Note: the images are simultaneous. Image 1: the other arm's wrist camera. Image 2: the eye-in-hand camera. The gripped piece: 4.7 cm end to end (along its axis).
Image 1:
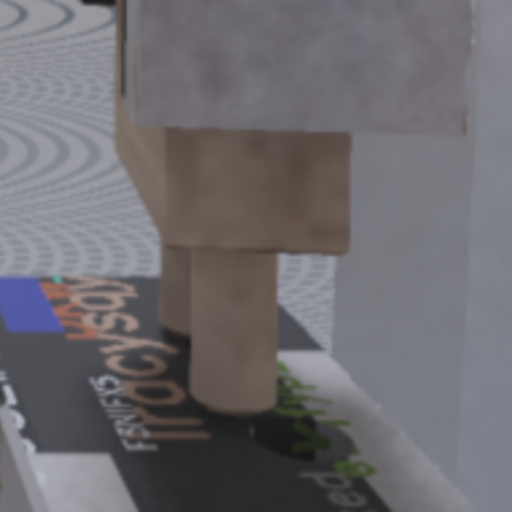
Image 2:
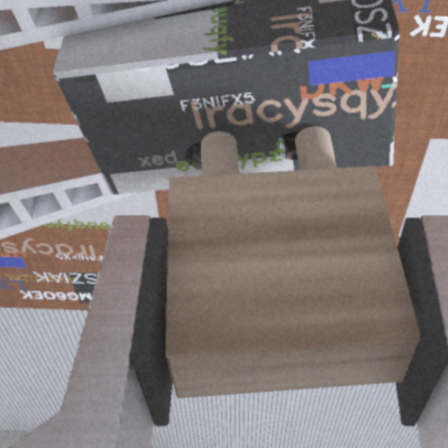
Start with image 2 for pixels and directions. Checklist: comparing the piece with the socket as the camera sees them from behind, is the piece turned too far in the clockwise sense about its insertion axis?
Yes
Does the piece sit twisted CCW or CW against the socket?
It sits twisted 7° CW.
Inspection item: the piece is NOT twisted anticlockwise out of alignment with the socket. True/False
True
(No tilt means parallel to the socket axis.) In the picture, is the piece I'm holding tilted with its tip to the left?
Yes
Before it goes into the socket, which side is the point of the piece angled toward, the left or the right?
It's angled toward the left.
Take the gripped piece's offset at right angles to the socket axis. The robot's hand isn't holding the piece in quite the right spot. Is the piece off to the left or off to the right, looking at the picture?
It's off to the right.
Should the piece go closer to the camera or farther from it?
Farther
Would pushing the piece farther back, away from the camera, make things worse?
No
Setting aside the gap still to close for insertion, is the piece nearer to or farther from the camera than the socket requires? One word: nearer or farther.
nearer
